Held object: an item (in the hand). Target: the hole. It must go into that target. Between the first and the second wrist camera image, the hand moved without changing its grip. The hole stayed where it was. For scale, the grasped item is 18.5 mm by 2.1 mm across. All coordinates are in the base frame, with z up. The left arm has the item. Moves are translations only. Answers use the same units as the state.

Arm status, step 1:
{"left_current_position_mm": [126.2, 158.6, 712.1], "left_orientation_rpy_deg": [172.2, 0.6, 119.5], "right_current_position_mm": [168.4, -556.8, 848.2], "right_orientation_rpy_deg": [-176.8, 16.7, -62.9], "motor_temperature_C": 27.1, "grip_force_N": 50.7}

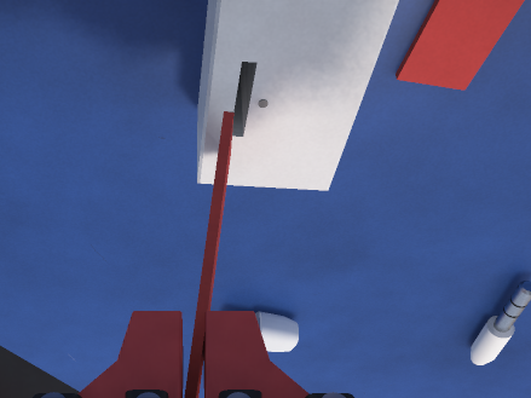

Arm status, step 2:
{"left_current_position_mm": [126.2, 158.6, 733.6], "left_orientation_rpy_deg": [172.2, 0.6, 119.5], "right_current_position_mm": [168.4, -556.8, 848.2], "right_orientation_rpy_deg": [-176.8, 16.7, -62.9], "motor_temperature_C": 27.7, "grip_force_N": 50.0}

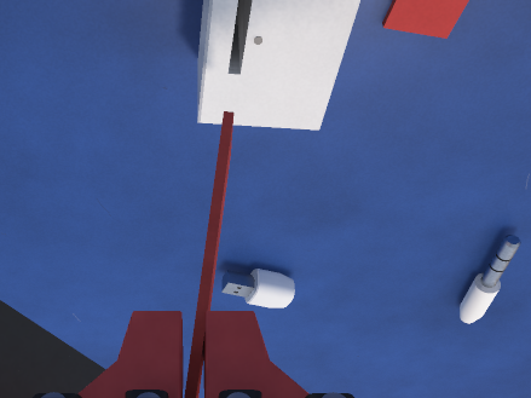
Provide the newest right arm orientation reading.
[-176.8, 16.7, -62.9]
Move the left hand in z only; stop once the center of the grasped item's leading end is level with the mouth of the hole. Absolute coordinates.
[126.2, 158.6, 708.9]
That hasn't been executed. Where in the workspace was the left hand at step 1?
[126.2, 158.6, 712.1]
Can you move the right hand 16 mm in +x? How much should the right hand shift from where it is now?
[16.0, 0.0, 0.0]
